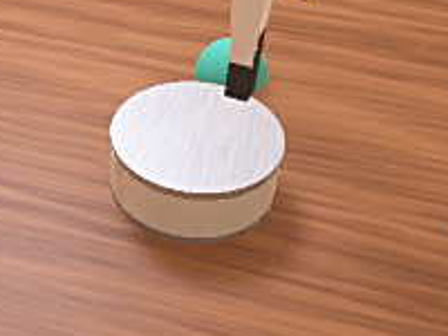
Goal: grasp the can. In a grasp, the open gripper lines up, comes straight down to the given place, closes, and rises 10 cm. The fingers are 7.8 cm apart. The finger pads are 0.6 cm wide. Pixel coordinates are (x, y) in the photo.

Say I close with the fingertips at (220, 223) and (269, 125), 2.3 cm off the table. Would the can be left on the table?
Yes.
